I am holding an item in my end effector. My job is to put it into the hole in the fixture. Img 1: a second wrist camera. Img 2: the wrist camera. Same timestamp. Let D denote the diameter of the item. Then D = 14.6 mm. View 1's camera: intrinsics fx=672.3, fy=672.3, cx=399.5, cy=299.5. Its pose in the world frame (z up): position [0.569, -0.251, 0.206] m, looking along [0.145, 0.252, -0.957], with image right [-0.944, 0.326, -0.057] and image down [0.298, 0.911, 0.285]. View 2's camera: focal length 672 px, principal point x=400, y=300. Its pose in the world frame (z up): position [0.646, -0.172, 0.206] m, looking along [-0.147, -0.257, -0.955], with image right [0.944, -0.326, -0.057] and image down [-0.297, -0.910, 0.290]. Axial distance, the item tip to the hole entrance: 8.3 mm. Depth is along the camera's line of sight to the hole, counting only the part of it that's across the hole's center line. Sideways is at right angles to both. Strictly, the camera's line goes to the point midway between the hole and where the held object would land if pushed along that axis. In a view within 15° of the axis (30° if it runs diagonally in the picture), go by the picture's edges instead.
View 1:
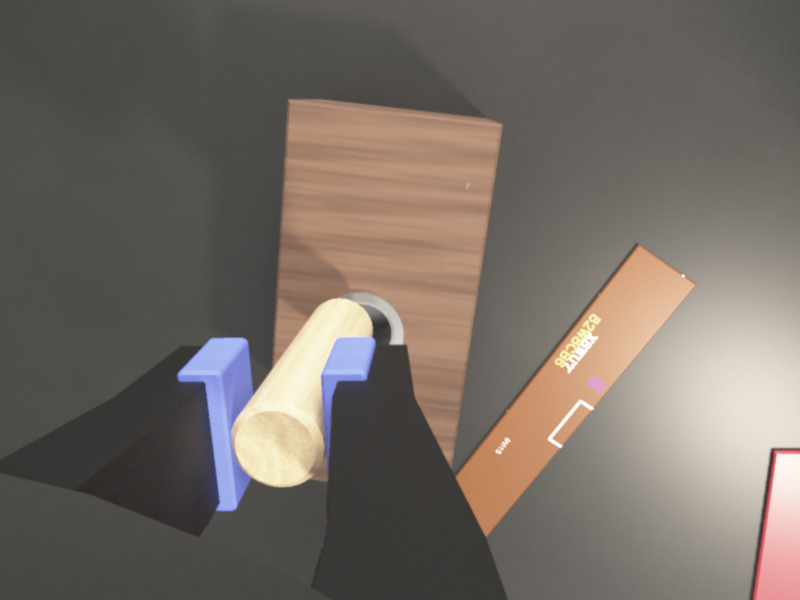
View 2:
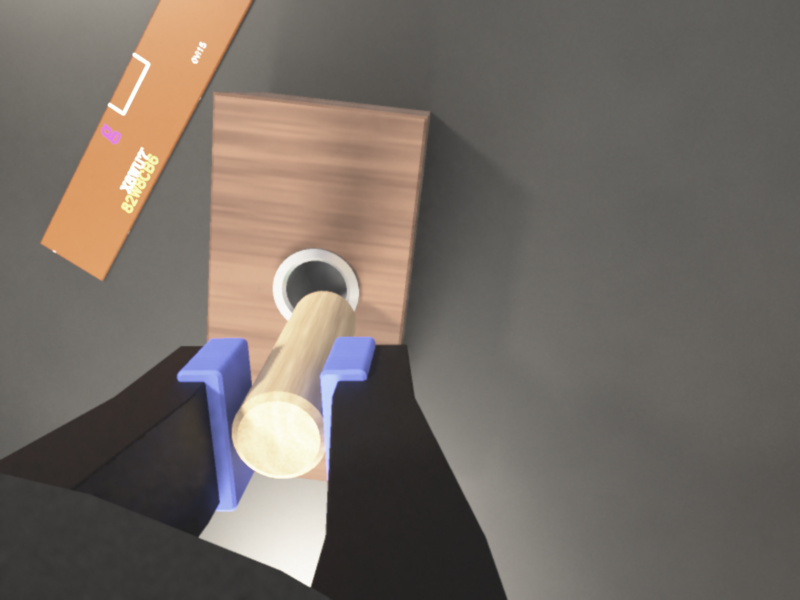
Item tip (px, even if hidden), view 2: x=324, y=320

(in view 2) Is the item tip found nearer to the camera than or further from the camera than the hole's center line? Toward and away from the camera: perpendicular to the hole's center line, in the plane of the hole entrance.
Further

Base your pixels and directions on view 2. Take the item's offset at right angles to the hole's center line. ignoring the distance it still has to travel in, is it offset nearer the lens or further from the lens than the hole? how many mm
further from the lens, 2.2 mm
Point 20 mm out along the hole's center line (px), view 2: x=299, y=317
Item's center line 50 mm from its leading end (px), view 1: x=285, y=429

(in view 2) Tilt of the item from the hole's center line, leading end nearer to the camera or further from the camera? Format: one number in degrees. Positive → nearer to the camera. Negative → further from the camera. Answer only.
-1
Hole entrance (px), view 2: x=315, y=291
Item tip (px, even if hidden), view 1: x=341, y=327
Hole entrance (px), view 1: x=361, y=334
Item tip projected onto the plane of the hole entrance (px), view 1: x=346, y=316
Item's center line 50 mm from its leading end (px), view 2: x=285, y=420
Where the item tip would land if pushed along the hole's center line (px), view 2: x=330, y=309
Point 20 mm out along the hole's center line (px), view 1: x=350, y=365

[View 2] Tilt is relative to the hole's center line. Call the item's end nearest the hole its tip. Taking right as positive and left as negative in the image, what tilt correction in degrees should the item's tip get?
2°
